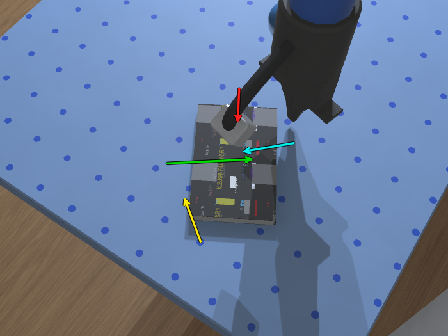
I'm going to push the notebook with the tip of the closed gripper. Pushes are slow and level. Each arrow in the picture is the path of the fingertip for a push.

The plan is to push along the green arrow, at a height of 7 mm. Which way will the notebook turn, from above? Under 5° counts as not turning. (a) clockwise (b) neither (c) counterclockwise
b
